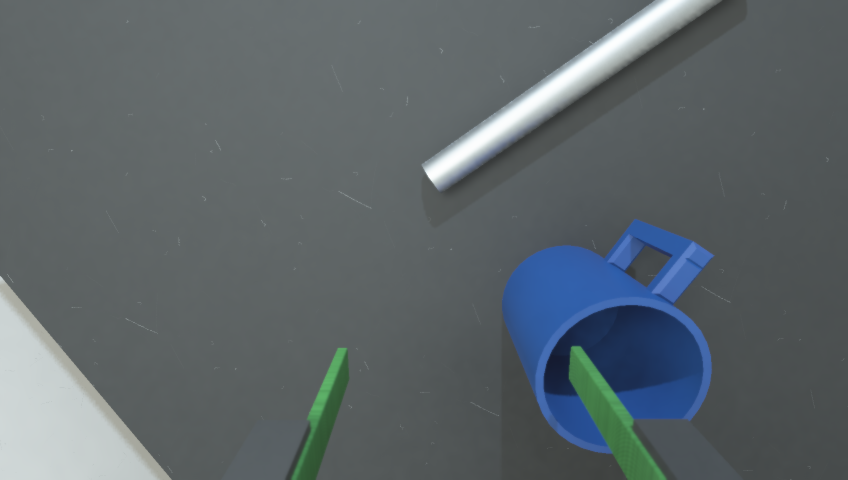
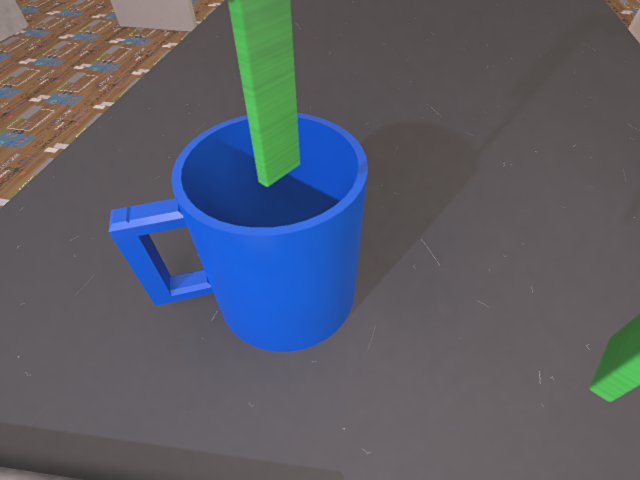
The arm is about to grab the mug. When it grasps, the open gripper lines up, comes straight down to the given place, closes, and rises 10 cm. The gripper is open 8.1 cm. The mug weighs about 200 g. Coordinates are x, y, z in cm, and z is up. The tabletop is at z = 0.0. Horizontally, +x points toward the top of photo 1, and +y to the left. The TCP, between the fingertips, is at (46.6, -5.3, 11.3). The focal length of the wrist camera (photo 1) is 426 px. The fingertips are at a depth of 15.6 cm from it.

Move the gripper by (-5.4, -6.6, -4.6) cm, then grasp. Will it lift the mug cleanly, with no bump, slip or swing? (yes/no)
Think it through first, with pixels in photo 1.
Open fingertips: (501, 413) and (664, 413)
Their height above the table: 6.6 cm
Way in: clear.
The fingers overlap it by 2.1 cm from their tips.
They meet a corner or a slope.
That's too steep for friction to hold.
Answer: no
